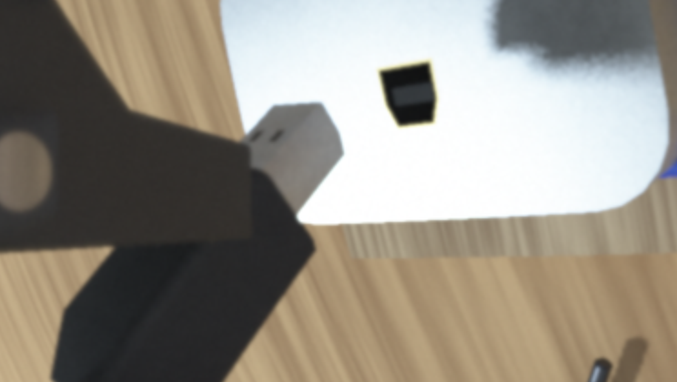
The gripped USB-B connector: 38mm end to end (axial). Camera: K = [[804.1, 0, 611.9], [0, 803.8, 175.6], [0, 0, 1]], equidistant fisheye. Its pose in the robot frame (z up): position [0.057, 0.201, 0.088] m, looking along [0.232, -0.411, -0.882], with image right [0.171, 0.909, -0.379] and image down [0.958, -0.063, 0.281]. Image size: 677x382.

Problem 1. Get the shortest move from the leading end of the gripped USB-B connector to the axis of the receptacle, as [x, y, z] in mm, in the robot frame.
[0.2, 0.0, 0.0]

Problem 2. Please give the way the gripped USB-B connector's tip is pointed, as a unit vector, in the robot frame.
[-0.44, 0.08, -0.90]

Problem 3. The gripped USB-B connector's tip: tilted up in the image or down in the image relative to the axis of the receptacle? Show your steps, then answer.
Tip at (314,127)
30 mm back along its center line: (141,344)
If it were straight, that would be at (79,216)
The difference has a component of 147.8 px down in the image
At about 11.69 px/mm, that's 147.8 / 11.69 = 12.6 mm
Its rear end leans asin(12.6 / 30) = 25° that way, so its tip points up in the image
Final answer: Up

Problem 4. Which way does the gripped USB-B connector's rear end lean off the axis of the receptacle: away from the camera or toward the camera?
Away
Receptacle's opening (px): (409,95)
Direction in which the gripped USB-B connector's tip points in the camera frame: [0.34, -0.68, 0.65]
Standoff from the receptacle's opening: 17.6 mm
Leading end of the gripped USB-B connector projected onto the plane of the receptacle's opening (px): (409,94)
